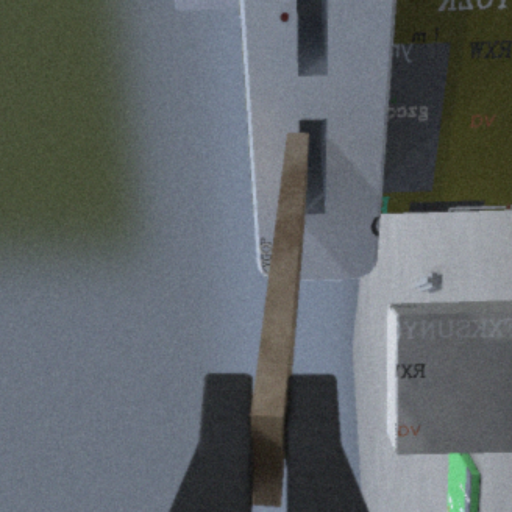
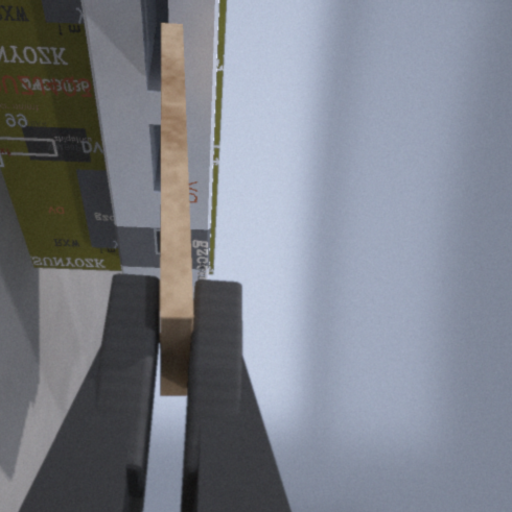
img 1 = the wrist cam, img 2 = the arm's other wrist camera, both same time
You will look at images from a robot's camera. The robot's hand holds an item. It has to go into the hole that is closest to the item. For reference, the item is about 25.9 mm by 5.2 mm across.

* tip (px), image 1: [296, 179]
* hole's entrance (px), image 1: [312, 169]
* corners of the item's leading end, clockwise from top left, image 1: [287, 131], [308, 132], [304, 222], [285, 221]
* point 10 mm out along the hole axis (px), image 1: [314, 189]
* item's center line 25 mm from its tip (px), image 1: [290, 238]
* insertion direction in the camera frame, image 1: [0.00, -0.71, 0.70]
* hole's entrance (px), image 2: [156, 46]
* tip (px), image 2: [171, 71]
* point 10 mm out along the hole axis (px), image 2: [153, 68]
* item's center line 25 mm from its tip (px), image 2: [172, 131]
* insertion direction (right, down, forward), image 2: [0.03, -0.82, 0.57]
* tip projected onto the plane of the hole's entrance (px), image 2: [173, 54]
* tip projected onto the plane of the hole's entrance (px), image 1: [295, 163]

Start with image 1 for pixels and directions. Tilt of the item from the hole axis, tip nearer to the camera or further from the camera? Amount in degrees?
0.7° nearer

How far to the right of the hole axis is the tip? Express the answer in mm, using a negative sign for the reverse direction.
-4.3

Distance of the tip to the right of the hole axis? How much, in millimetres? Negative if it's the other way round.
-4.3

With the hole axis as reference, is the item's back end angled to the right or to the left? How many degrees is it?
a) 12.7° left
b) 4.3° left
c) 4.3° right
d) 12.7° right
b

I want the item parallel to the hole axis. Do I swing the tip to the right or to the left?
left

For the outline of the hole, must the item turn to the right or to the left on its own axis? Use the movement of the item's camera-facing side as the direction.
left

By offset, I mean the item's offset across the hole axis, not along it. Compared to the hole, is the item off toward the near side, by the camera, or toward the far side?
Toward the near side, 2.1 mm.

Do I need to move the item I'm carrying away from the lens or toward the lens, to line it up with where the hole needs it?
I need to move it away from the lens.

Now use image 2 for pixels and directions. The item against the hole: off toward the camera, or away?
away
